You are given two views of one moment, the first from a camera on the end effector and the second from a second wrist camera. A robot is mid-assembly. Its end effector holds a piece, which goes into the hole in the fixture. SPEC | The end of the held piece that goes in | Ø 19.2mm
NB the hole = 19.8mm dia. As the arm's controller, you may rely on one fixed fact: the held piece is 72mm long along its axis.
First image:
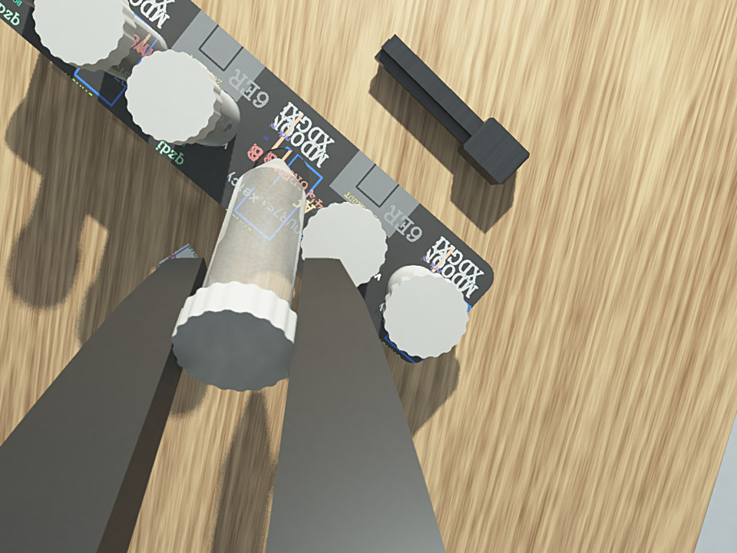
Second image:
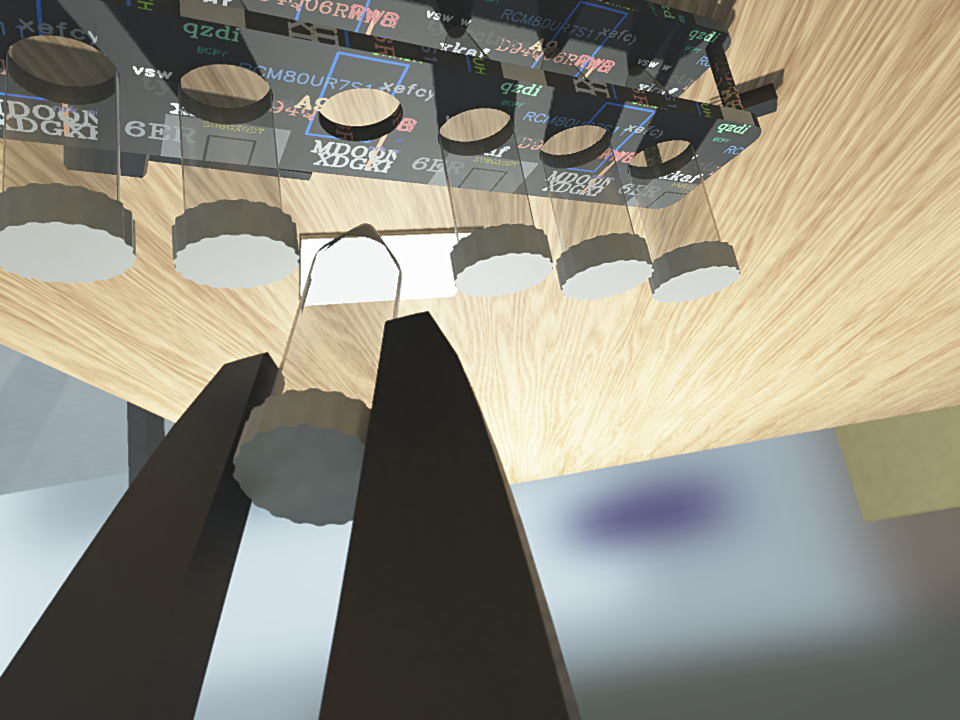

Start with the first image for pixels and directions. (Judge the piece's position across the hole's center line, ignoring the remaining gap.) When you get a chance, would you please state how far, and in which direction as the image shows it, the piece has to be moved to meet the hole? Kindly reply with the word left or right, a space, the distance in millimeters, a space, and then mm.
left 3 mm
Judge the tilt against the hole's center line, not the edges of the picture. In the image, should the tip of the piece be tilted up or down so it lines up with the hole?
down
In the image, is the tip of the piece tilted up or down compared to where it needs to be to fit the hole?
up
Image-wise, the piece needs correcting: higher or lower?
Lower
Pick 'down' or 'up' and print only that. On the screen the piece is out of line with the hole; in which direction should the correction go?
down
